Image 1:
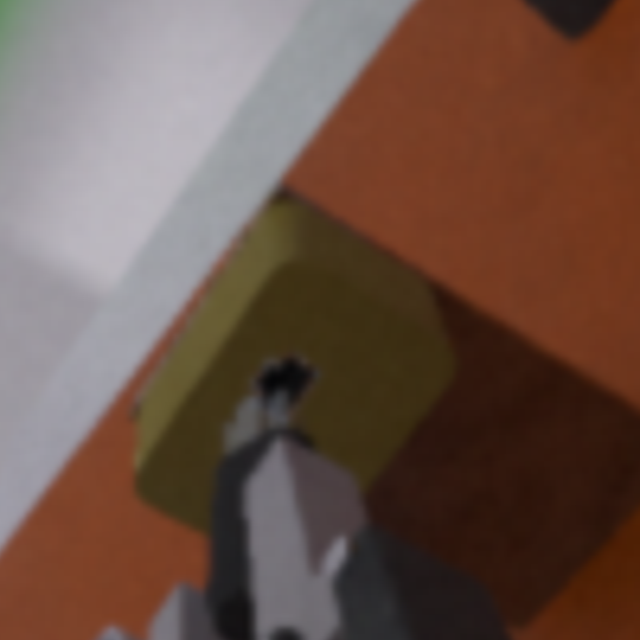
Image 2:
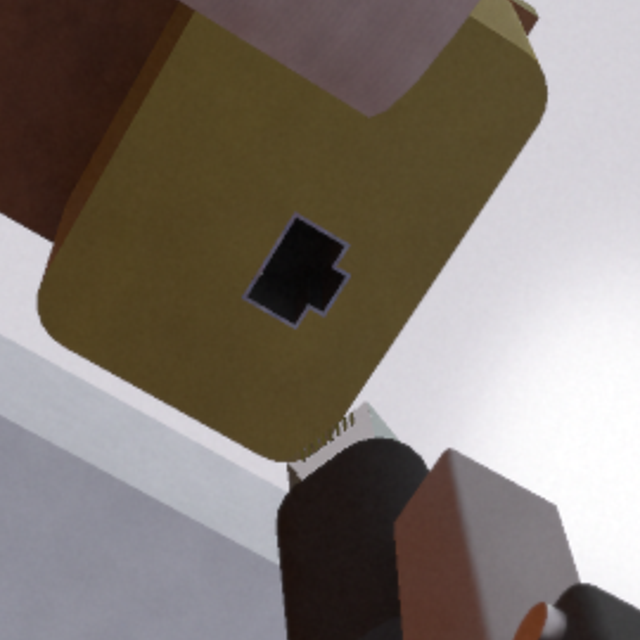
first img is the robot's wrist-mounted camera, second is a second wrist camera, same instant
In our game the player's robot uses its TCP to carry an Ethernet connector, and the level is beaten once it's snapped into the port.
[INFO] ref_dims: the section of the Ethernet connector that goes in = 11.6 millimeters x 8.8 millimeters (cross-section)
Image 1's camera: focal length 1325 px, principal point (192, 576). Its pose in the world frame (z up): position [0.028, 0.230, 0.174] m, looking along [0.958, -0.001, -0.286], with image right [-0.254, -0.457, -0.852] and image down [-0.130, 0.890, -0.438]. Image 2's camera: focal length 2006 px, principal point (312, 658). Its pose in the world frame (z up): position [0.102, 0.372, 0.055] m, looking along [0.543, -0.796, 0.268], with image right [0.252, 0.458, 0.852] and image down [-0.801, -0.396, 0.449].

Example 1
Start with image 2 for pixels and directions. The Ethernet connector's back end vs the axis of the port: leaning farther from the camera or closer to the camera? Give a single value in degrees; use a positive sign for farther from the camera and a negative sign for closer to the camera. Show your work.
Tip at (343, 450)
30 mm back along its center line: (364, 563)
If it were straight, that would be at (350, 571)
The difference has a component of 7.2 px closer to the camera
At about 8.78 px/mm, that's 7.2 / 8.78 = 0.8 mm
Its back end leans asin(0.8 / 30) = 2° that way, so its tip points farther from the camera
Final answer: -2

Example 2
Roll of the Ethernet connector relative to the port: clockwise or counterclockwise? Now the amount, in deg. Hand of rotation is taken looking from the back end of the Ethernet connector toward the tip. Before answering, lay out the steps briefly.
Across its tip, its midline runs from (303, 480) to (384, 421)
Matched to the port, that would run from (317, 491) to (370, 409)
So it's rolled about 21° clockwise
Final answer: clockwise, 21 degrees

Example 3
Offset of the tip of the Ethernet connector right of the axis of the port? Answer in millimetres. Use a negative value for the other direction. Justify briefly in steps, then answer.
Tip at (343, 450), port at (295, 271)
Gap along the axis ≈ 33.7 mm
Pushed straight in, it lands at (337, 344)
Its miss has a component of 39.3 px right
Scale that way ≈ 7.83 px/mm
Offset = 39.3 / 7.83 = 5.0 mm
Final answer: +5.0

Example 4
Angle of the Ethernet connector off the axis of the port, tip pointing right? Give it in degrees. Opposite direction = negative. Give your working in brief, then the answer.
Tip at (343, 450)
30 mm back along its center line: (364, 563)
If it were straight, that would be at (350, 571)
The difference has a component of 14.4 px right
At about 9.87 px/mm, that's 14.4 / 9.87 = 1.5 mm
Its back end leans asin(1.5 / 30) = 3° that way, so its tip points left
Final answer: -3

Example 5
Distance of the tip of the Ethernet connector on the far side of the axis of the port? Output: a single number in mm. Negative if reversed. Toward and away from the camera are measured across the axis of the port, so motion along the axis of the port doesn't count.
+10.0

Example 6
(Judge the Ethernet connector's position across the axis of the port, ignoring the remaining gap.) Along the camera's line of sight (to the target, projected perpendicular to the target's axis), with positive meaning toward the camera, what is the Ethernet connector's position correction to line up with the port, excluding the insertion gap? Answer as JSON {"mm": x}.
{"mm": 10.0}
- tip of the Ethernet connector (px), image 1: (267, 421)
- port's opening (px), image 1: (285, 387)
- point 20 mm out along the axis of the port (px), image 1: (291, 435)
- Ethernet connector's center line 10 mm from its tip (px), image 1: (266, 451)
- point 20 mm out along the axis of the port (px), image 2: (296, 327)
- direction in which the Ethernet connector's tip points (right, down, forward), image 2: [-0.06, -0.47, 0.88]
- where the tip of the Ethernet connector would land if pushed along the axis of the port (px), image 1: (260, 341)

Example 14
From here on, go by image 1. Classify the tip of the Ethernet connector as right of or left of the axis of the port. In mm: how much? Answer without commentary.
left, 4.1 mm
